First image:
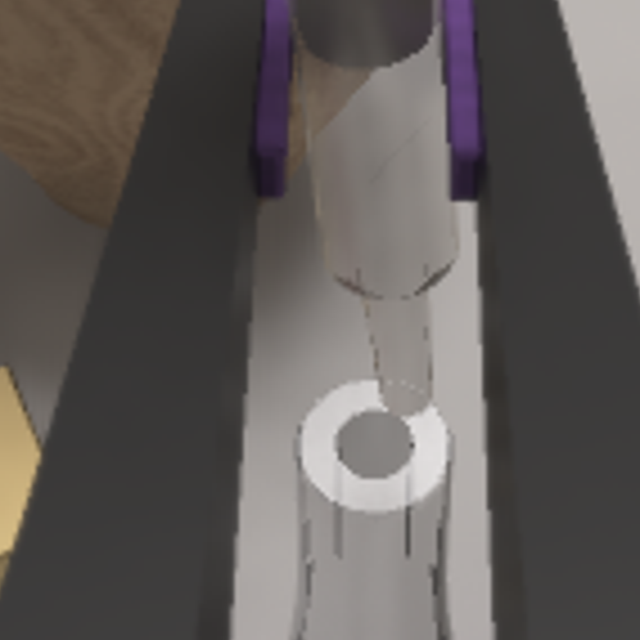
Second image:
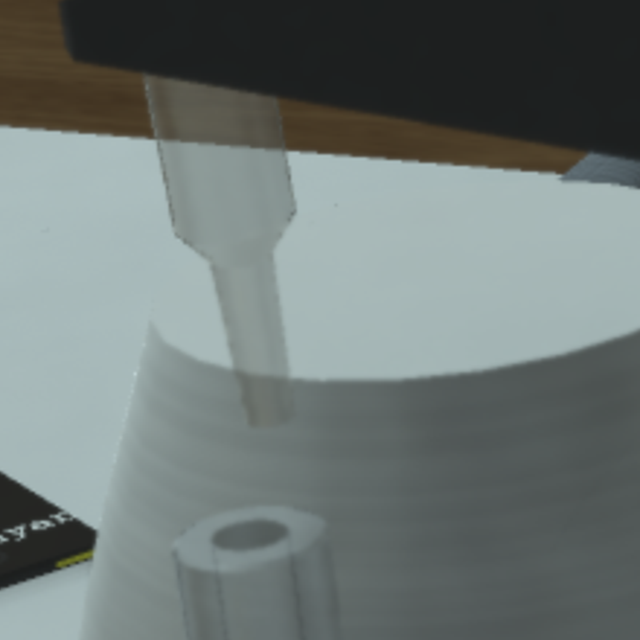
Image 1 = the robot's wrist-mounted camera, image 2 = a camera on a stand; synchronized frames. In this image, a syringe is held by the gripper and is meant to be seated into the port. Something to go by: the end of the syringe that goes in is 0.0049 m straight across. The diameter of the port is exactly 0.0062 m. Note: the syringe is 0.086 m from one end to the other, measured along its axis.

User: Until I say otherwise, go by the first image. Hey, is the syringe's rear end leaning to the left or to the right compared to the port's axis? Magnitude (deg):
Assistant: 5° left
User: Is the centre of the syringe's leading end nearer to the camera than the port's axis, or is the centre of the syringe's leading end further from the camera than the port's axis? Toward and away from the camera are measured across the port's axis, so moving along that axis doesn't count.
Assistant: nearer
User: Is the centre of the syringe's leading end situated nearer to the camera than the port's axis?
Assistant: yes
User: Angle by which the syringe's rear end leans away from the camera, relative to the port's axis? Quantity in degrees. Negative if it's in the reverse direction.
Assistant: 0
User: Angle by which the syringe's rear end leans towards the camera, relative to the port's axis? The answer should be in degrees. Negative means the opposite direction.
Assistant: 0
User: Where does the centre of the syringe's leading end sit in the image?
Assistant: [406, 394]
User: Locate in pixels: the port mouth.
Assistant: [374, 443]
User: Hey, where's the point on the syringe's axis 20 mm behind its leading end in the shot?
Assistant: [387, 214]
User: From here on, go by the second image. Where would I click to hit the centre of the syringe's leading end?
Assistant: [270, 417]
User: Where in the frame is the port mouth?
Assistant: [249, 535]
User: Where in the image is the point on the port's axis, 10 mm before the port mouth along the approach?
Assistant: [233, 418]
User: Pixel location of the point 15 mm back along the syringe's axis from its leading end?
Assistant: [238, 243]
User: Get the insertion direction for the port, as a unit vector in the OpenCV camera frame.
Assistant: [0.16, 0.92, 0.35]
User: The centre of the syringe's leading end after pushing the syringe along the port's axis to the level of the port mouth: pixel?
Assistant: [285, 524]
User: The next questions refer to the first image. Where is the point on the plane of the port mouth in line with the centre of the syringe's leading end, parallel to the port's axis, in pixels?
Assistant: [404, 468]
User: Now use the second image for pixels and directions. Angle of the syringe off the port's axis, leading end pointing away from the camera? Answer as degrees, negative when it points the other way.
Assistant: 4
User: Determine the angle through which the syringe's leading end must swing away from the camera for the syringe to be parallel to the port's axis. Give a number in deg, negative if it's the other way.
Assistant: -4
